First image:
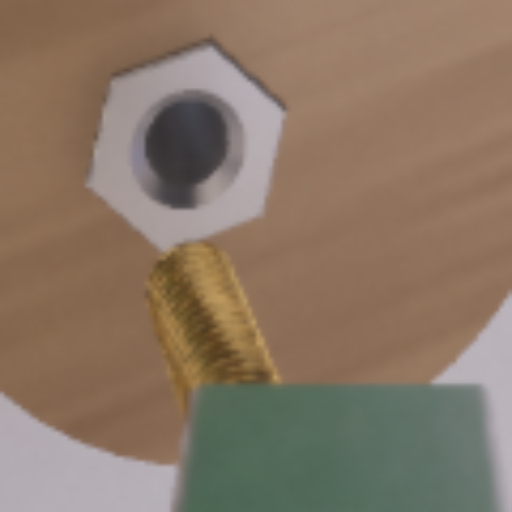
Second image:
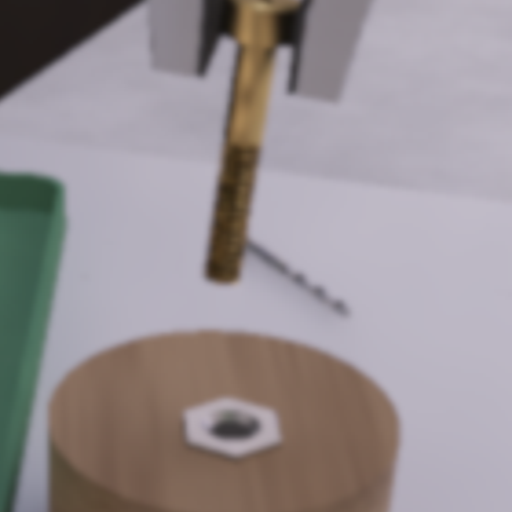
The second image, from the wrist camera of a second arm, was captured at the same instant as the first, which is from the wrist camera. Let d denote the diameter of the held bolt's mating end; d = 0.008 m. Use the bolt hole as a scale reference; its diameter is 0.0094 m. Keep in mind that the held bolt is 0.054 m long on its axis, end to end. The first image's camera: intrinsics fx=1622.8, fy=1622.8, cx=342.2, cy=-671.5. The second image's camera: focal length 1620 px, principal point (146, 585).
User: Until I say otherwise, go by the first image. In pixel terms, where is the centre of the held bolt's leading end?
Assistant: (188, 282)
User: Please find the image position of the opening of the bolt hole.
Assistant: (188, 149)
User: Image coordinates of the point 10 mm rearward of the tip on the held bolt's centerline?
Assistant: (213, 350)
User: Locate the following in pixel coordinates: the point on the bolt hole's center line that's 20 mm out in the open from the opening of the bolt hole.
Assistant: (205, 238)
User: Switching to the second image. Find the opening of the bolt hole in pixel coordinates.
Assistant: (231, 425)
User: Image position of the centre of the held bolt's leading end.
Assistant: (221, 278)
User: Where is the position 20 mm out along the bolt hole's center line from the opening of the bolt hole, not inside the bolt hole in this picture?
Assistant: (237, 341)
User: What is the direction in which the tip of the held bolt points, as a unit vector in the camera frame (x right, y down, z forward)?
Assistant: [-0.12, 0.85, 0.52]
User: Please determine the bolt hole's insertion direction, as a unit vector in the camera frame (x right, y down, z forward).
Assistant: [-0.03, 0.79, 0.61]
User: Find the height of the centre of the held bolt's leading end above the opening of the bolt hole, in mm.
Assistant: 35.1 mm
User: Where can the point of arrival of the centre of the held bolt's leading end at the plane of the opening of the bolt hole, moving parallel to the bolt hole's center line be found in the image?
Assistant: (211, 429)
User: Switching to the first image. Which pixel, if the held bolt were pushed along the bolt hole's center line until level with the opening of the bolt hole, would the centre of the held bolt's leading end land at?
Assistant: (162, 116)
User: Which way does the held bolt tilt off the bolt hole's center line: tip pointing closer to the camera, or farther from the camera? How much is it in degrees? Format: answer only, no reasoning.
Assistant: Closer, 5 deg
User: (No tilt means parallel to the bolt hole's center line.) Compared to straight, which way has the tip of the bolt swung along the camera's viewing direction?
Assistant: Toward the camera
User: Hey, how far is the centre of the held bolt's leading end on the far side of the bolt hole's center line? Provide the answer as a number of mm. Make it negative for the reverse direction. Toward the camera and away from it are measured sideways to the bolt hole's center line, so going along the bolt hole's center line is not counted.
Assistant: -4.2
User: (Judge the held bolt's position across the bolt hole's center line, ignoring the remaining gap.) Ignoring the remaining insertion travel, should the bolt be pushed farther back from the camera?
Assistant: Yes.
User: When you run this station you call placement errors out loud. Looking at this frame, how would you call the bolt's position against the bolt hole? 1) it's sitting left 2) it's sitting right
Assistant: 1
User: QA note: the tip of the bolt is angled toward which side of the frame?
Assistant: Left
